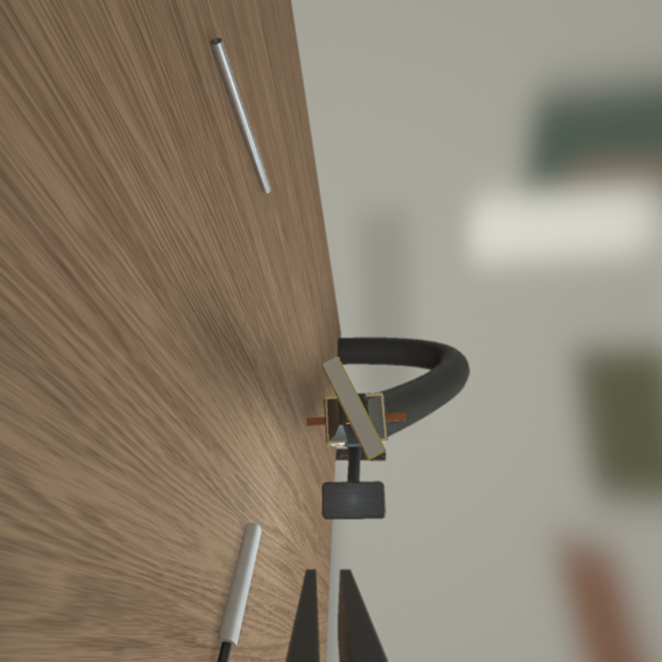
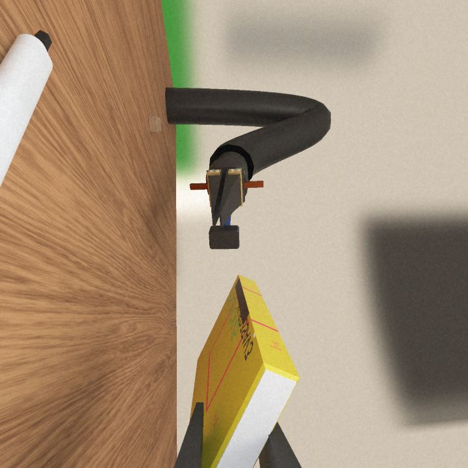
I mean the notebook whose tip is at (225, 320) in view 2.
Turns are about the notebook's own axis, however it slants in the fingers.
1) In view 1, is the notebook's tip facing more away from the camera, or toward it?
toward

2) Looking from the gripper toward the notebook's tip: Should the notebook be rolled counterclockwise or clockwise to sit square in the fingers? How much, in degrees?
23.0° counterclockwise
